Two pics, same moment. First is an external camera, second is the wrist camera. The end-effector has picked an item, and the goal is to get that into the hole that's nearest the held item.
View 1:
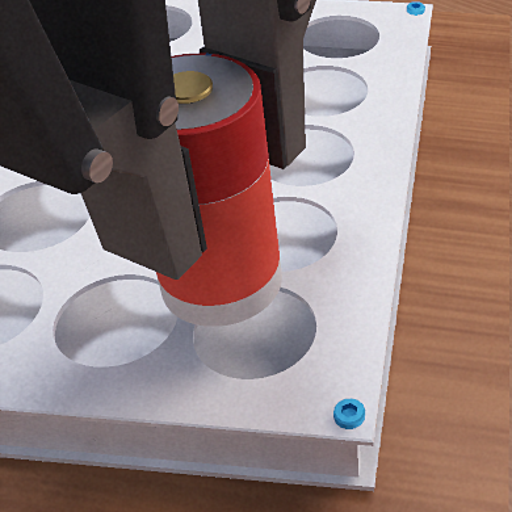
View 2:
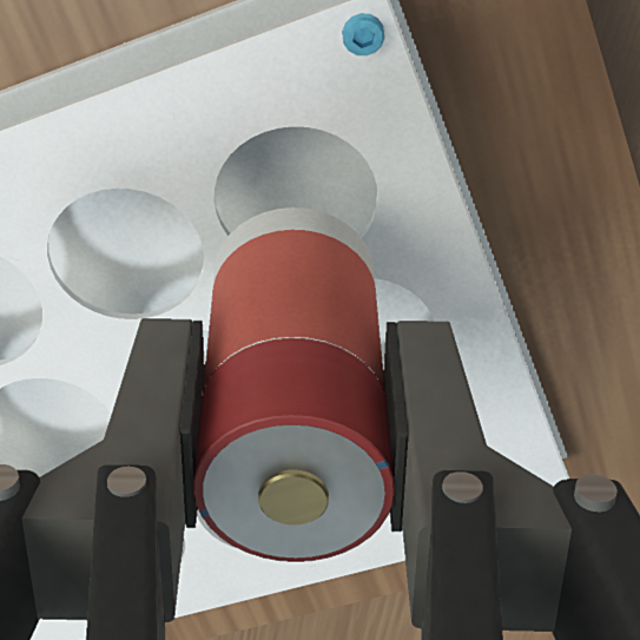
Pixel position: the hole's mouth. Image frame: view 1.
(255, 329)

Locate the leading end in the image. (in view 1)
(222, 281)

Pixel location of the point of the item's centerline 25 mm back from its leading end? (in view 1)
(206, 195)

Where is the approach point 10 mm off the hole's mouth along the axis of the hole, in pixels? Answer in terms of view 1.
(250, 299)

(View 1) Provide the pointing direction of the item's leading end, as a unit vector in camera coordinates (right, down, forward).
[-0.01, 0.75, 0.66]

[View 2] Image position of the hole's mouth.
(295, 199)

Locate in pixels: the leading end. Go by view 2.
(294, 274)

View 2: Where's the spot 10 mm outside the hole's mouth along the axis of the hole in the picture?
(295, 231)

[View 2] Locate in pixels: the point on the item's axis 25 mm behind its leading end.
(293, 371)

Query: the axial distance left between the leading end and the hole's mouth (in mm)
12

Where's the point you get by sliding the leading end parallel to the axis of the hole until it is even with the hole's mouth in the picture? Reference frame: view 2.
(294, 235)

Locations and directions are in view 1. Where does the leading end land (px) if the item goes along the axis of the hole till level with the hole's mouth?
(228, 317)

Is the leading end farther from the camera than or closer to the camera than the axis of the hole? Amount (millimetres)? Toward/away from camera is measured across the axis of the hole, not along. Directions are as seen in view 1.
5 mm farther

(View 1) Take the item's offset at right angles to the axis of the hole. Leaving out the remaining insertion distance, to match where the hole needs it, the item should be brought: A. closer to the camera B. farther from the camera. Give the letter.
A

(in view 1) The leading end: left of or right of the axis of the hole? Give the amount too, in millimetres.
5 mm left

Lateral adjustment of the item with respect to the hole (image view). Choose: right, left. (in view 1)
Right
